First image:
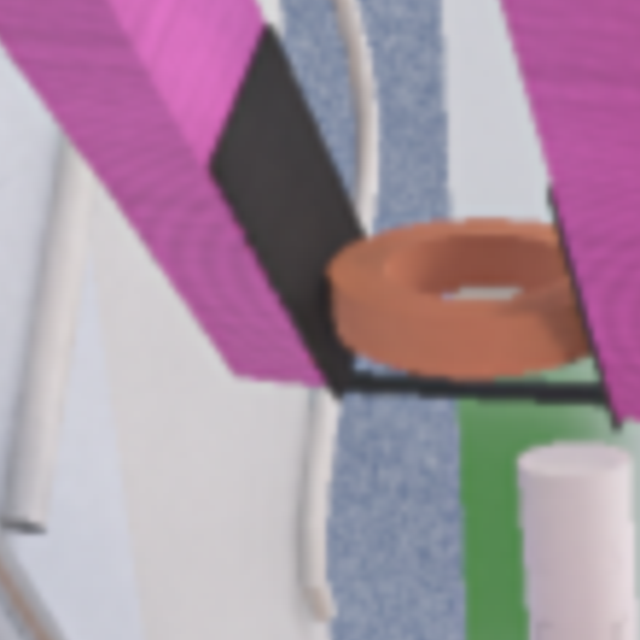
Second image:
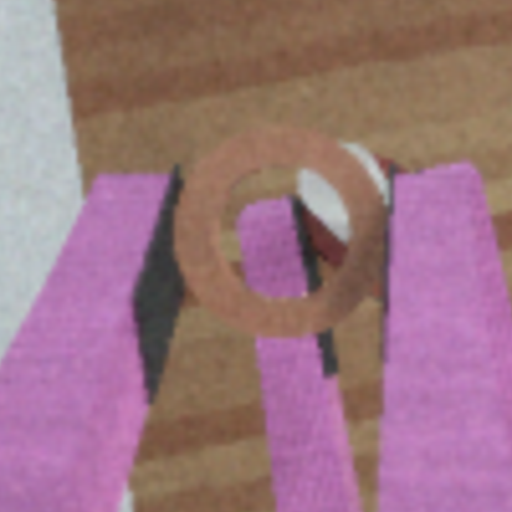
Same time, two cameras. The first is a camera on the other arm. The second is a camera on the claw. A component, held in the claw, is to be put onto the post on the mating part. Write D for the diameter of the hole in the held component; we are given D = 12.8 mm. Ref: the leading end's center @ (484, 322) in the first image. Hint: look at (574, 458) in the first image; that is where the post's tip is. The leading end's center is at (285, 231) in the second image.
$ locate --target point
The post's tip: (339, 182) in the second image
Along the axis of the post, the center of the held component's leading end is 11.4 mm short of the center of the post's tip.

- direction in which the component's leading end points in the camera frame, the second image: [-0.02, -0.04, 1.00]
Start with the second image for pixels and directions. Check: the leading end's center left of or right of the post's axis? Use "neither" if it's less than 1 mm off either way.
left
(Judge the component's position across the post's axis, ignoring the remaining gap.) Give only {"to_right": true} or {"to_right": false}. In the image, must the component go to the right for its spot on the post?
{"to_right": true}
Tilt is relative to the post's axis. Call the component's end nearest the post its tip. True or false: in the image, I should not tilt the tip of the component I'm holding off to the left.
True
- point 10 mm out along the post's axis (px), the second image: (327, 166)
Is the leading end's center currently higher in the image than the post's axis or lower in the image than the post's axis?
lower
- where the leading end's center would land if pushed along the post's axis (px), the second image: (303, 244)
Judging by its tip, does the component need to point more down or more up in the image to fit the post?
down
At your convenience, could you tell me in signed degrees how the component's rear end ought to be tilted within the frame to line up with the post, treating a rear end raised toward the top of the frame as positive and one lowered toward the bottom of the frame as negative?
+8°
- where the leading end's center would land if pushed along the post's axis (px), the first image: (497, 481)
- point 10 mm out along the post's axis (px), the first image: (566, 324)
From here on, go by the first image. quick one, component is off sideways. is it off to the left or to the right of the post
to the left
